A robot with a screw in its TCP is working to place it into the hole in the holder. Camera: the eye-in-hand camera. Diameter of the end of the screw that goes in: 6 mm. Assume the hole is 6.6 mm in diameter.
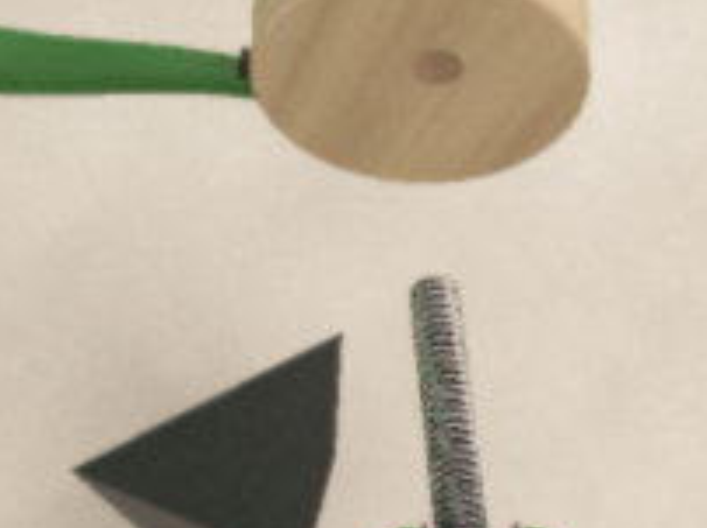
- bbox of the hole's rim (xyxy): [410, 50, 464, 85]
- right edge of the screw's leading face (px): x=458, y=287
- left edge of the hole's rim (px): x=410, y=67
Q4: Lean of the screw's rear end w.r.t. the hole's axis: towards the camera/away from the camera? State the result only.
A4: towards
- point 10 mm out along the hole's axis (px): x=437, y=140
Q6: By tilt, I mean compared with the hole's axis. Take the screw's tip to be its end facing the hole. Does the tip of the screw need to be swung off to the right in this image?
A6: Yes.
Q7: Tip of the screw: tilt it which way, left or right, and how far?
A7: 5° to the right
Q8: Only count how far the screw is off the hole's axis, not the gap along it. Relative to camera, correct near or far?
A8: Near
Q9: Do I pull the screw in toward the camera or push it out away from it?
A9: Pull it in toward the camera, 1.7 mm.
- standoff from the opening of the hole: 28.5 mm
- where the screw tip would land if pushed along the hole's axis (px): x=433, y=77
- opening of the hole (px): x=437, y=68
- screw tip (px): x=433, y=289
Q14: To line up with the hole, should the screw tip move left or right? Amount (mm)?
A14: right, 0.4 mm
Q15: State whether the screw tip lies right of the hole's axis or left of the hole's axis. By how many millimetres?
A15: left, 0.4 mm
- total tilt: 12 degrees
